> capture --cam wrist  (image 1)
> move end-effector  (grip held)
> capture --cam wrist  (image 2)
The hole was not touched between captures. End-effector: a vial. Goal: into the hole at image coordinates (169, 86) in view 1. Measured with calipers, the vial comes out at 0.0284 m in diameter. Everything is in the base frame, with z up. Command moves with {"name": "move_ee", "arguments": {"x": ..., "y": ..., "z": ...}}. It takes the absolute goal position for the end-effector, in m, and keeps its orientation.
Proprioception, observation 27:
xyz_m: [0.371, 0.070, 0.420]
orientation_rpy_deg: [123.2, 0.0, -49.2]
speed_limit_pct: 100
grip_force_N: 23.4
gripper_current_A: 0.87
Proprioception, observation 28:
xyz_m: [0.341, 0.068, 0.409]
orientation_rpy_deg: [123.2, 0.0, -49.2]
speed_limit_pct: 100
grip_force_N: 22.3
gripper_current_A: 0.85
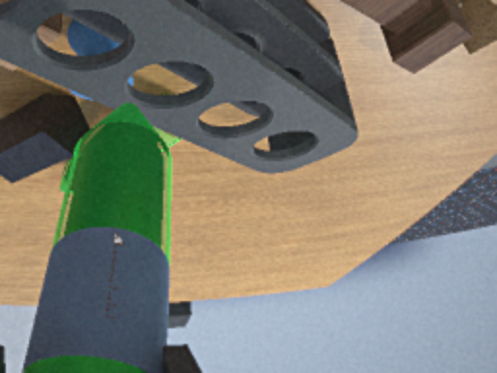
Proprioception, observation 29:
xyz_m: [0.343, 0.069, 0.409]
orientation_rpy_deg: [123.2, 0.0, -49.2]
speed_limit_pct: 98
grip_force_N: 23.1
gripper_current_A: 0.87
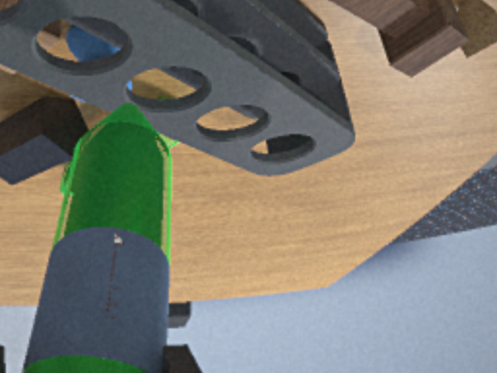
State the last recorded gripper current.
0.87 A
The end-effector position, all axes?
[0.343, 0.069, 0.409]
